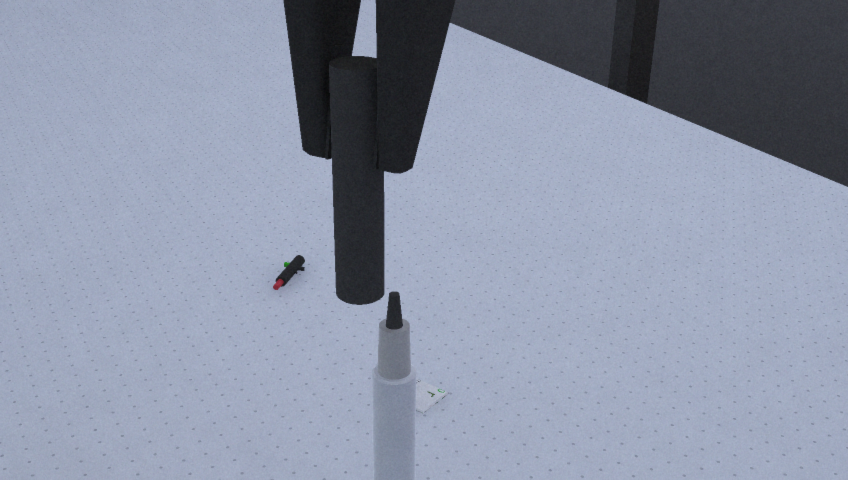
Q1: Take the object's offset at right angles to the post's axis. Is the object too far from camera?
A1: No
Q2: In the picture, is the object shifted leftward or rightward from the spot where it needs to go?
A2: It's shifted leftward.
